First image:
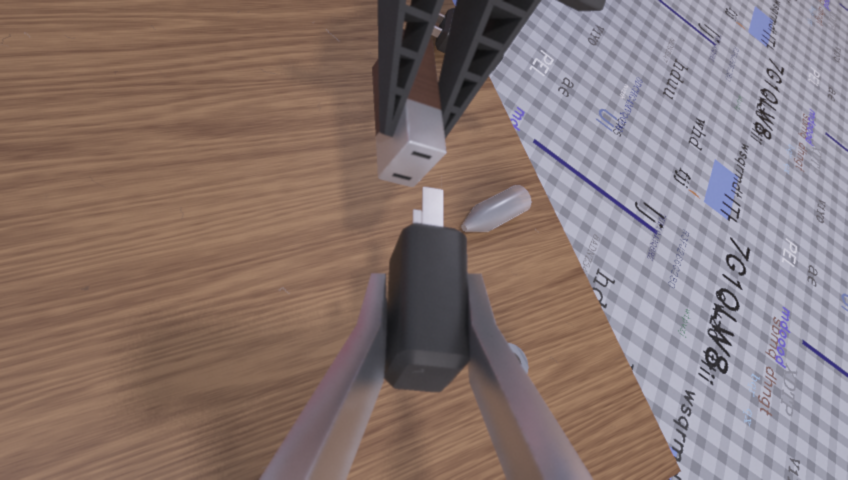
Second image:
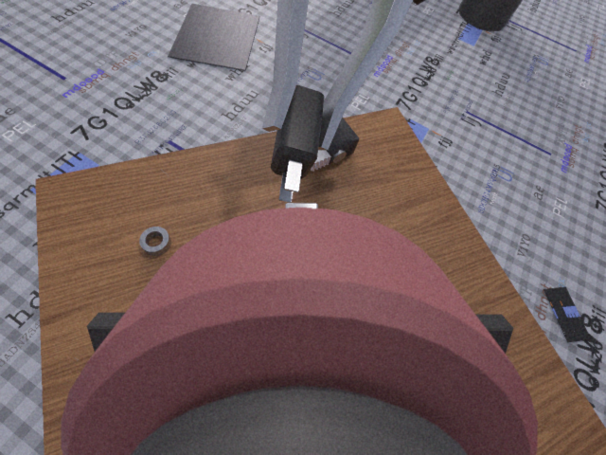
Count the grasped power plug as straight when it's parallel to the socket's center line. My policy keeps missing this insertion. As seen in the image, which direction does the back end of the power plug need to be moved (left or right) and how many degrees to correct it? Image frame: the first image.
Right, 5 degrees

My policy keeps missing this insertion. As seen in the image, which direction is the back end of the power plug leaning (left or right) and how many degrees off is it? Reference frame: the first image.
Left, 5 degrees

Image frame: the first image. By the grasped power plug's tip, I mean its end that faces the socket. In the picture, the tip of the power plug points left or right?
right

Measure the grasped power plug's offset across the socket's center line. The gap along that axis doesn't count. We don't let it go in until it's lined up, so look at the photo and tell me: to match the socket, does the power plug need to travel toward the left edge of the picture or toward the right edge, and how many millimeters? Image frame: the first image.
Toward the left edge, 4.0 mm

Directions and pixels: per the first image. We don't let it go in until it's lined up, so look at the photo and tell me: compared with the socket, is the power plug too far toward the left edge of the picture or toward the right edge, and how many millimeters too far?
Toward the right edge, 4.0 mm

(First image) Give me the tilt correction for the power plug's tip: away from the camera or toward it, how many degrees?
Toward the camera, 4°

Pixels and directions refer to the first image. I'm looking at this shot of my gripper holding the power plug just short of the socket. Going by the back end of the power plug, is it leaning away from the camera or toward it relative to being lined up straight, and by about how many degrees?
Toward the camera, 4°

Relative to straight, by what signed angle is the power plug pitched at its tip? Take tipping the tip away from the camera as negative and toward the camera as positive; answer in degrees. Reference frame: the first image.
-4°

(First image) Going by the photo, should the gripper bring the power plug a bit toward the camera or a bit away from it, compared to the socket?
A bit toward the camera, 5.8 mm.

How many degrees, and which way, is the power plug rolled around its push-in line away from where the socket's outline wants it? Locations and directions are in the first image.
16° counterclockwise.

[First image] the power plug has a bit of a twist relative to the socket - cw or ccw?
ccw

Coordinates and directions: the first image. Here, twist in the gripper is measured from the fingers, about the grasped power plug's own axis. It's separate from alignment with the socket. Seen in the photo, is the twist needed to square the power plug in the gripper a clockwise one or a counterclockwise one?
It's a counterclockwise twist.

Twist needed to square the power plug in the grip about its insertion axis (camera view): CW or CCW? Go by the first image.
CCW

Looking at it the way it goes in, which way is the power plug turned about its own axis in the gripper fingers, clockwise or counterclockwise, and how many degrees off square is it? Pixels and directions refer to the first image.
14° clockwise
